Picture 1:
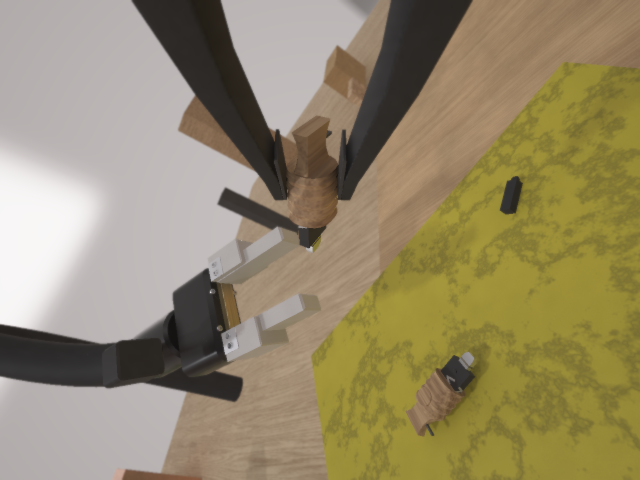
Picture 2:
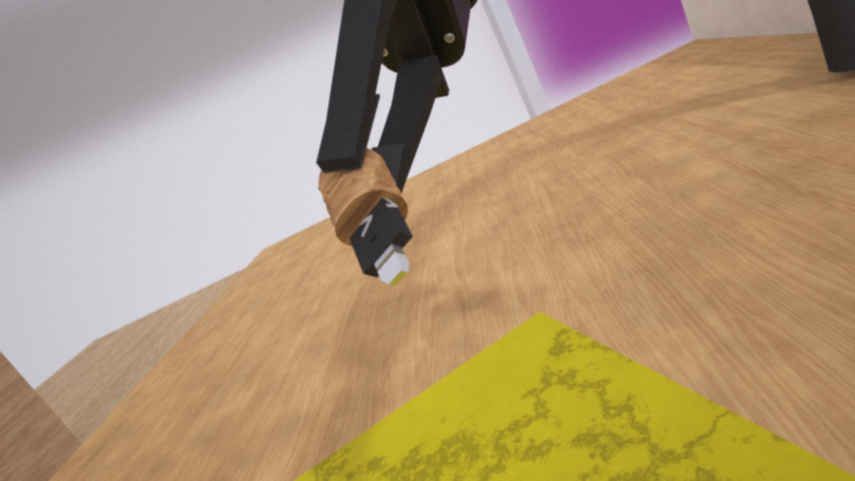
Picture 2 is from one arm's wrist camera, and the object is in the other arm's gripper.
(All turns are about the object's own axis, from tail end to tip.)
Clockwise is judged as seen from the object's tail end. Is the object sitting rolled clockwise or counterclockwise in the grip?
clockwise

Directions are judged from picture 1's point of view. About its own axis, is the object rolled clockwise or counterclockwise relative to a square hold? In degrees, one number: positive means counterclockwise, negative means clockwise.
-29

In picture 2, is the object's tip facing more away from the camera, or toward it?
toward

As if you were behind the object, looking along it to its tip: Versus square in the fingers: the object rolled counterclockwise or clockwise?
clockwise

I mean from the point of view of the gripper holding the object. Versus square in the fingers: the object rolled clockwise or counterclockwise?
clockwise
